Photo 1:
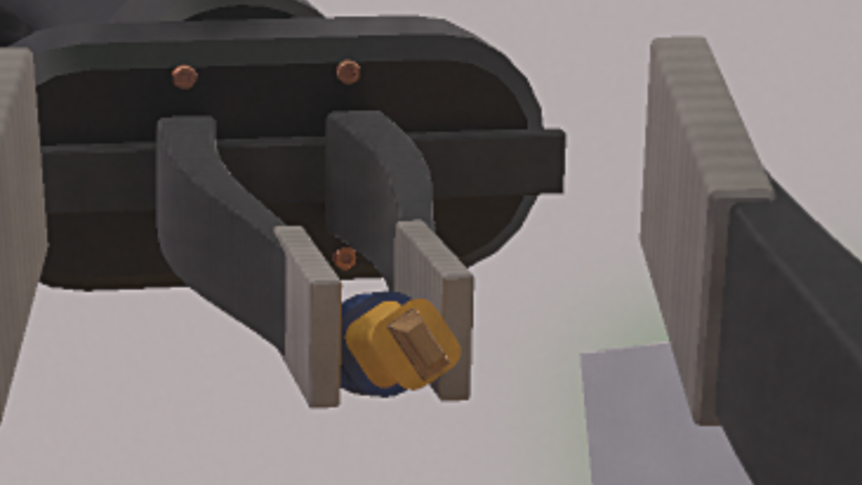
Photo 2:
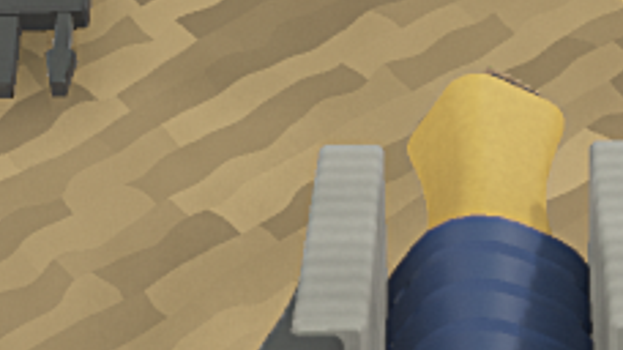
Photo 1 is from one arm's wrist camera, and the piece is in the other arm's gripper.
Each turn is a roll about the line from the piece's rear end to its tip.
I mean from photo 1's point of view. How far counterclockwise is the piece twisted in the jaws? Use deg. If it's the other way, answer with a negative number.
31

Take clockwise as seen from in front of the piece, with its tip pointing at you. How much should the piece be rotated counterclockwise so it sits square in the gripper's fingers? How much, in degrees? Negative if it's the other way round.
-31
